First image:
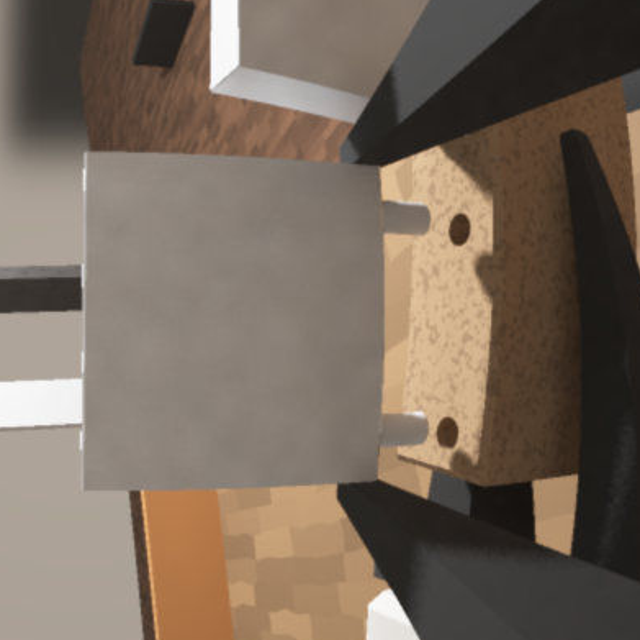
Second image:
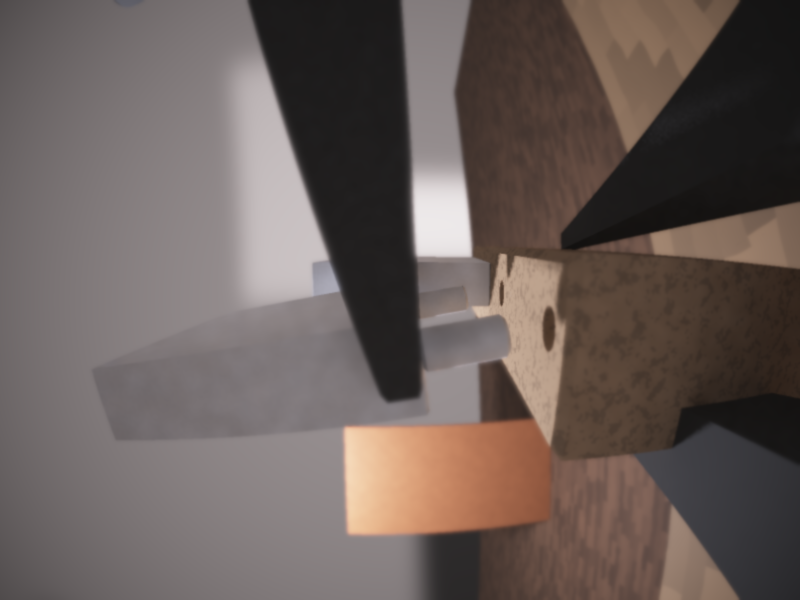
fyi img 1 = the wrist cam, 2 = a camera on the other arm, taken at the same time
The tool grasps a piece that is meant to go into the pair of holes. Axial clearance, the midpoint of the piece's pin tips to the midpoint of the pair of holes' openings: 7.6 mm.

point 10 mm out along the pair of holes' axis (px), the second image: (469, 305)
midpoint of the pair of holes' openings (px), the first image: (456, 331)
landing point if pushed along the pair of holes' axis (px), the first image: (452, 326)
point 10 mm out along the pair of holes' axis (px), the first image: (421, 328)
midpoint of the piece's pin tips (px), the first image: (426, 324)
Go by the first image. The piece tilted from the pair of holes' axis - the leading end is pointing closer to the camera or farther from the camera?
closer
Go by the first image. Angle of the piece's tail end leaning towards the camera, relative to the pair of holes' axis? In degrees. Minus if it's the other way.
-10
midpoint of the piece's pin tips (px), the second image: (481, 311)
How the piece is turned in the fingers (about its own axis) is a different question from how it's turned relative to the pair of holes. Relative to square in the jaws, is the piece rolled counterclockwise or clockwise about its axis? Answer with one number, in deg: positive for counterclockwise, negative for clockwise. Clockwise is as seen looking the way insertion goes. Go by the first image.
0
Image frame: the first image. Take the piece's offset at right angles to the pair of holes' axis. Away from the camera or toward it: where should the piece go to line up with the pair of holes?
Toward it
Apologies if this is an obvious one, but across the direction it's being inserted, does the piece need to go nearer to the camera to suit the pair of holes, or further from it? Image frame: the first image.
nearer
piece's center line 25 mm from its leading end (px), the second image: (358, 333)
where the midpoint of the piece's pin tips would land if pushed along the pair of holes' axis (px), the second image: (517, 311)
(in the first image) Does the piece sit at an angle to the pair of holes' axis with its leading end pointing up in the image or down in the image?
up
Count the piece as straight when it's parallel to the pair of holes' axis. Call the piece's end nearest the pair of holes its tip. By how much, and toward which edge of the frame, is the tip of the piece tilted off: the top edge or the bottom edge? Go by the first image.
4° toward the top edge
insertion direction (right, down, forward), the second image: [1.00, 0.01, -0.09]
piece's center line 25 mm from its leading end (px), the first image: (314, 323)
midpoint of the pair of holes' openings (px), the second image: (519, 306)
